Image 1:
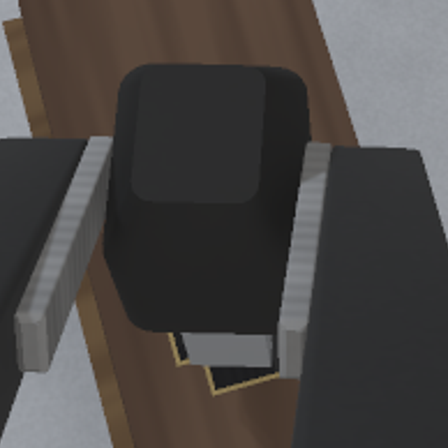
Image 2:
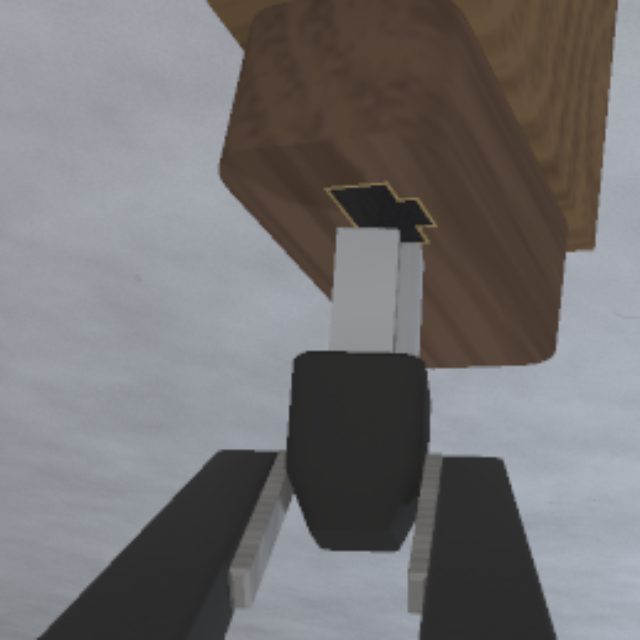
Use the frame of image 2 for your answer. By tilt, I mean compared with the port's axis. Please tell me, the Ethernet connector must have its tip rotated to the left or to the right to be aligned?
To the right.

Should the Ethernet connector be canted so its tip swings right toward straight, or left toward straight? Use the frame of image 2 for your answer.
Right

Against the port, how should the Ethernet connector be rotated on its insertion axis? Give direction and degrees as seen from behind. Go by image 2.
Anticlockwise 19°

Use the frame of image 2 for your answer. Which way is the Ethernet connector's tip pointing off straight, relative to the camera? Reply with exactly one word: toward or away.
toward

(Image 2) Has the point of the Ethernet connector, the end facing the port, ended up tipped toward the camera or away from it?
Toward the camera

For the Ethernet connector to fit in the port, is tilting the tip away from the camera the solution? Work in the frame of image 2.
Yes
